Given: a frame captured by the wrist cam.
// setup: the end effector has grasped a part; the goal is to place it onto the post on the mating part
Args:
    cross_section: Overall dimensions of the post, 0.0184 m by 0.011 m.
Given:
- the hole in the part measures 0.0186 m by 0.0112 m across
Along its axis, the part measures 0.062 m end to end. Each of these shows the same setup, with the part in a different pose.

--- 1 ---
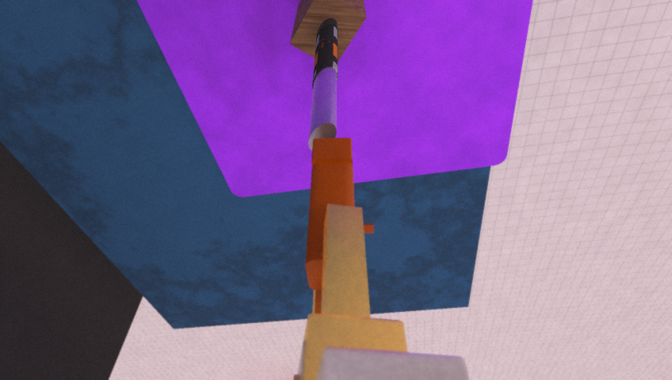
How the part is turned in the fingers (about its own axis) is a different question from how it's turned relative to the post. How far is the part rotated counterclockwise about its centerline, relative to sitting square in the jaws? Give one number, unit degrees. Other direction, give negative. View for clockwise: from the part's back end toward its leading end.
10
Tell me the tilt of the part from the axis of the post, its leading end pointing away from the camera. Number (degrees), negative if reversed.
-4
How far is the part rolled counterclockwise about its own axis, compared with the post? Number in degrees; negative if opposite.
34
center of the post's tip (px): (322, 137)
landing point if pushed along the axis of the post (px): (333, 149)
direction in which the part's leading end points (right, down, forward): [0.00, -0.74, 0.68]
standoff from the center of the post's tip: 7 mm

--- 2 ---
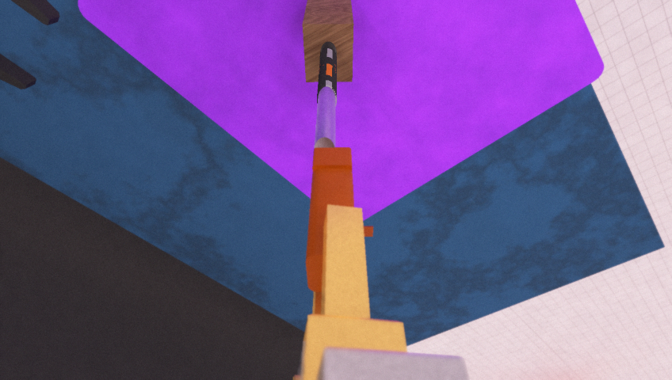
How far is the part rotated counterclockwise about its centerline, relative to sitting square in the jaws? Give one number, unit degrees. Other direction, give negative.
9
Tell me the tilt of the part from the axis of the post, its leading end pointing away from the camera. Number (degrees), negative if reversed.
0
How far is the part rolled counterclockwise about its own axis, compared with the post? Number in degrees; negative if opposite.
0
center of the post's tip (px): (324, 152)
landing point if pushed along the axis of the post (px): (333, 152)
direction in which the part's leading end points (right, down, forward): [0.00, -0.65, 0.76]
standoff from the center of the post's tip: 13 mm

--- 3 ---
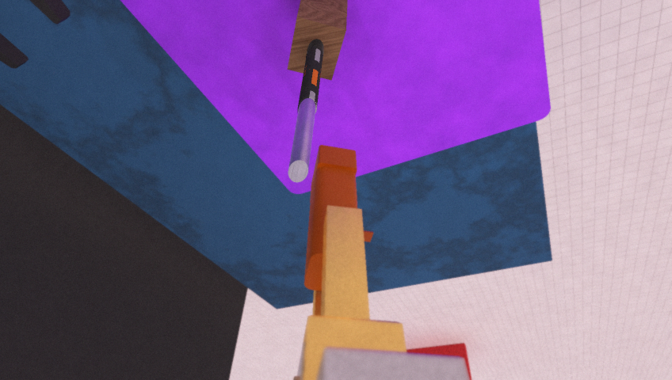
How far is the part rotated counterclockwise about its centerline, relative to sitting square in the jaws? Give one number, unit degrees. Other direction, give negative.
-3
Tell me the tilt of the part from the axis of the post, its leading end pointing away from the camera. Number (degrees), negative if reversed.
8
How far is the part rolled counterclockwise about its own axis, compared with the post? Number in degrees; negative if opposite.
3
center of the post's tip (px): (298, 171)
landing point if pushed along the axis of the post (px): (334, 142)
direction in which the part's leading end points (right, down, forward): [0.00, -0.65, 0.76]
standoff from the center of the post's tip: 18 mm

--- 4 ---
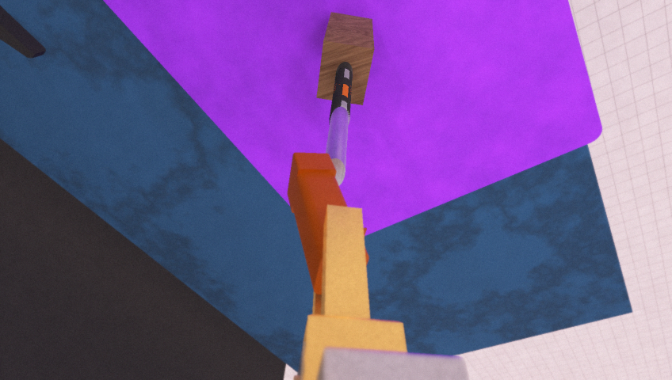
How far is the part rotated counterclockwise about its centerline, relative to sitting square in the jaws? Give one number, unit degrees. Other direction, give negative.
-4
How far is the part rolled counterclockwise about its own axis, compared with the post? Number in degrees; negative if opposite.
-3
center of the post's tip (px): (333, 173)
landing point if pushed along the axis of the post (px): (308, 170)
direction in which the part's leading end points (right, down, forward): [-0.25, -0.60, 0.76]
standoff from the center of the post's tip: 4 mm

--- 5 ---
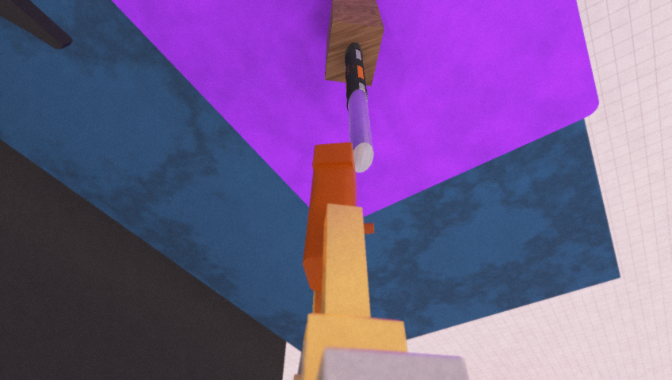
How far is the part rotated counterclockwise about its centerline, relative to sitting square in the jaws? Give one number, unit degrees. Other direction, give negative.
15
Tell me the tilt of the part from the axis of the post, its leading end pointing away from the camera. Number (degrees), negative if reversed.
-3
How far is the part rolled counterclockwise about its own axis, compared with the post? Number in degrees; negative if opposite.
15
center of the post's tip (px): (362, 158)
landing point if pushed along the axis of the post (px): (336, 155)
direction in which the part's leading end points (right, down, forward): [0.03, -0.69, 0.73]
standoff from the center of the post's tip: 7 mm

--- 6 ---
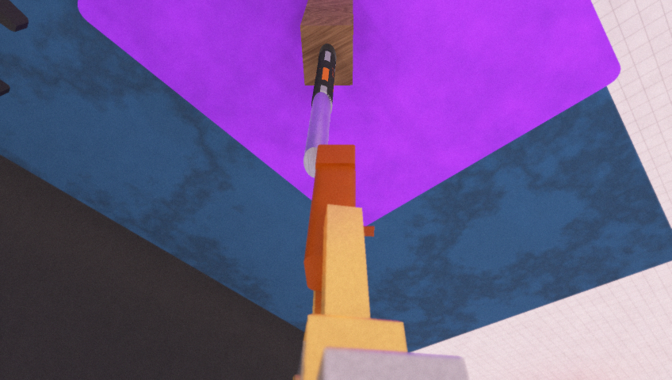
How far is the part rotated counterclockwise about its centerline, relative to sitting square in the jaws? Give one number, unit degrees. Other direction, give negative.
10
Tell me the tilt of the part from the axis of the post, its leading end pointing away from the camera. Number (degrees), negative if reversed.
-2
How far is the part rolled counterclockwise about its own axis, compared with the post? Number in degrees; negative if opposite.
1
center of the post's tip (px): (314, 163)
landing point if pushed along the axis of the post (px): (337, 163)
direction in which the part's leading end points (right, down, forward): [0.04, -0.68, 0.74]
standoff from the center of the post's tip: 1 mm

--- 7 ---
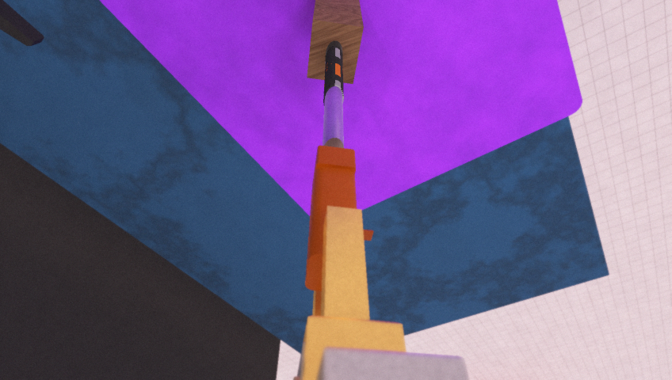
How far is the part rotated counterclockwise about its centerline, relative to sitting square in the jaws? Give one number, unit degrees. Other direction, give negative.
0
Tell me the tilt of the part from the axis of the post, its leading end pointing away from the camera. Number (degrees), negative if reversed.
0
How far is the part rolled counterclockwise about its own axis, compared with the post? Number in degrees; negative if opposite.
0
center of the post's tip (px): (333, 152)
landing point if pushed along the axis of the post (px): (333, 152)
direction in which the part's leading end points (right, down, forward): [0.00, -0.65, 0.76]
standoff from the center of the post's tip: 13 mm
